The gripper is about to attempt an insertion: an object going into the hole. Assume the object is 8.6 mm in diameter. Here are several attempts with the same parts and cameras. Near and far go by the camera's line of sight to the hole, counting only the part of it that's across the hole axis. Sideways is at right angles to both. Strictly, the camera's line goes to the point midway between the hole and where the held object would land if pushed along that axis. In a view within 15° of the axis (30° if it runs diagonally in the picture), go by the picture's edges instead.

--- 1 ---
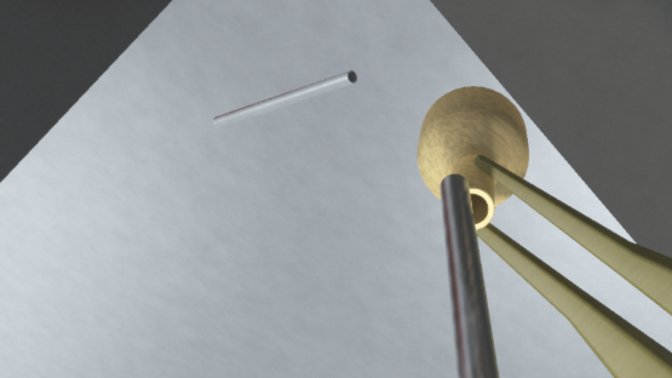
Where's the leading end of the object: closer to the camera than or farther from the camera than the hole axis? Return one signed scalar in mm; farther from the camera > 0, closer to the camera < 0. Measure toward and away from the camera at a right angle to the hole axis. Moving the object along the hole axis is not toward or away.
-7.0

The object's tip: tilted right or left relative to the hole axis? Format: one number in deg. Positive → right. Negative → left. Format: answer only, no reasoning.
-4

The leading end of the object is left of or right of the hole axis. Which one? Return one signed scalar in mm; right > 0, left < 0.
-5.4
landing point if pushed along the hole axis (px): (454, 185)
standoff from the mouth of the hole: 1.7 mm

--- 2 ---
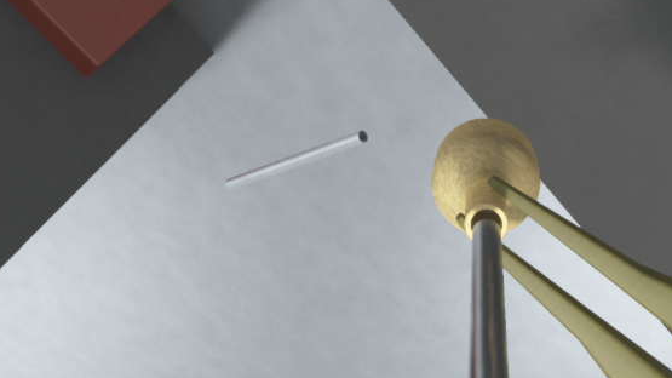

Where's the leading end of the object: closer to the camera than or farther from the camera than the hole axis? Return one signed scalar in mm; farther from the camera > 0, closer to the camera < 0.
0.0

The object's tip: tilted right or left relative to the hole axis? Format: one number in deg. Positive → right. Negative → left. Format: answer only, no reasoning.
0

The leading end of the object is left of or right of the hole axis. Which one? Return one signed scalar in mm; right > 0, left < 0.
0.0
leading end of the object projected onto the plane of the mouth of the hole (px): (486, 224)
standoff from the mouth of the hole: 8.6 mm

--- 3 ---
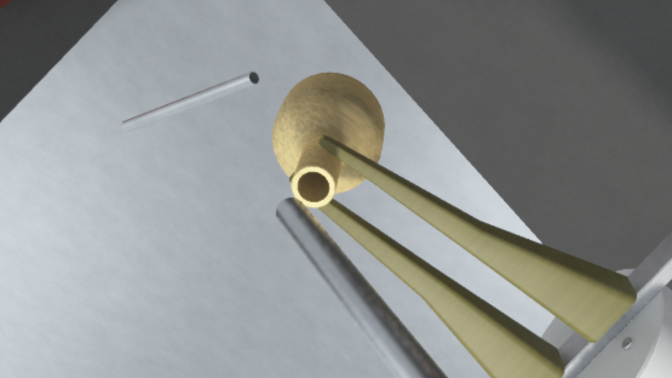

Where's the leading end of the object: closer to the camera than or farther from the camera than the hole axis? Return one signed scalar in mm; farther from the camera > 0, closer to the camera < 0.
1.5

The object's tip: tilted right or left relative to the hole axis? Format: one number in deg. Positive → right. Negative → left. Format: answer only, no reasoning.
-20

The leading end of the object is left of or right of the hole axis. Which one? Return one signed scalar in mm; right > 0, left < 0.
-4.0
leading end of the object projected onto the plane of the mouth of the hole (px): (299, 187)
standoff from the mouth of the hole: 22.0 mm

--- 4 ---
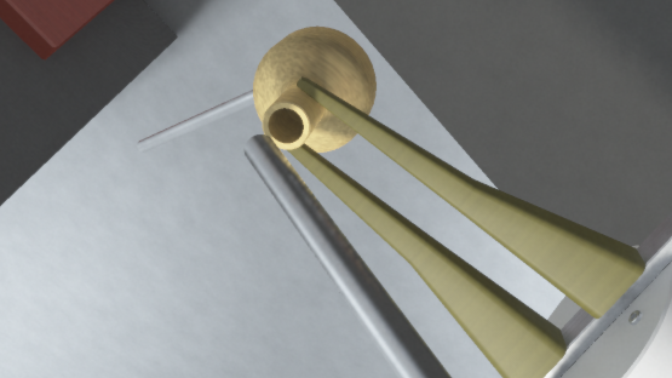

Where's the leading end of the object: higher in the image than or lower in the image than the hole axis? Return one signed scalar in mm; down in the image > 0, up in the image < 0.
4.8

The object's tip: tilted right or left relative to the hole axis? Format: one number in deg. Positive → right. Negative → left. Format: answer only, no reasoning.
-26

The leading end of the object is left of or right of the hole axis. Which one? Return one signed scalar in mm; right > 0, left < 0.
-6.2
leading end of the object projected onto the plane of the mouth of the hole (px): (264, 143)

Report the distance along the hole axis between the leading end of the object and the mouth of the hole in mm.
Can't tell exactly when looking along the axis: roughly 1 to 33 mm. A side view would settle it.

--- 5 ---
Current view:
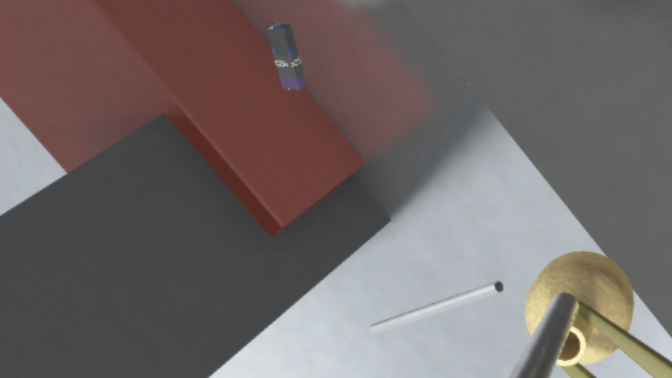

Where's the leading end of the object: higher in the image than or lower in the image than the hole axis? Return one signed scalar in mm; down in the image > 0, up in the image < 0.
-12.7

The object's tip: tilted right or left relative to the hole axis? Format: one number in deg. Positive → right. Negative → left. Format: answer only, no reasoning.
0
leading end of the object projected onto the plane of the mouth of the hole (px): (565, 304)

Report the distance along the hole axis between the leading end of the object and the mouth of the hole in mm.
Can't tell exactly when looking along the axis: roughly 0 to 31 mm. A side view would settle it.
